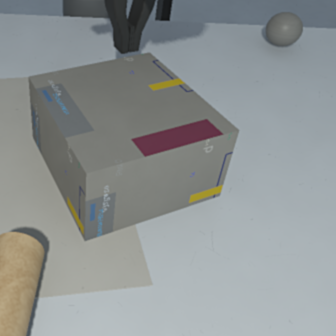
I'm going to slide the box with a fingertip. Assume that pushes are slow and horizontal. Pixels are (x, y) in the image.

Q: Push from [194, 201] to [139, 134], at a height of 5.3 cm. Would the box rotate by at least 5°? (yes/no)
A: no
